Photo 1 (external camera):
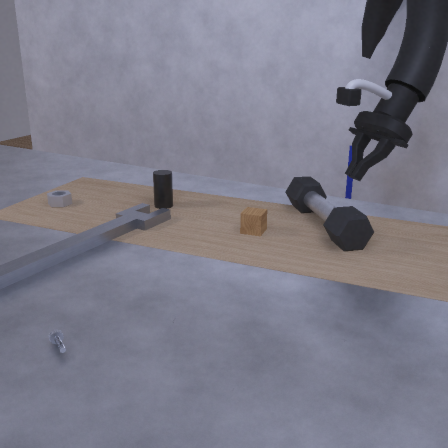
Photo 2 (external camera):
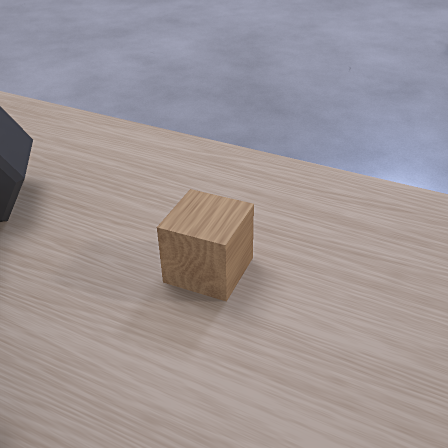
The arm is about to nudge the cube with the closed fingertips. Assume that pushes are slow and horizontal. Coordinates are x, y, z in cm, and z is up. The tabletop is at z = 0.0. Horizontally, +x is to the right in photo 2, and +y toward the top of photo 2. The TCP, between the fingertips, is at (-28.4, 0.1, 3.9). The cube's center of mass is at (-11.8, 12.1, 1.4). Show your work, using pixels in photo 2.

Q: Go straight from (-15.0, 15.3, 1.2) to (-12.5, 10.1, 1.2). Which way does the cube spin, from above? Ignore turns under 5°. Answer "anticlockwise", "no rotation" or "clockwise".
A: Center of mass: (207, 243)
Path: (139, 204) to (187, 281)
Looking along the push, its line passes 1.5 cm right of the center of mass.
Pushing on the right turns it counterclockwise.
Answer: anticlockwise
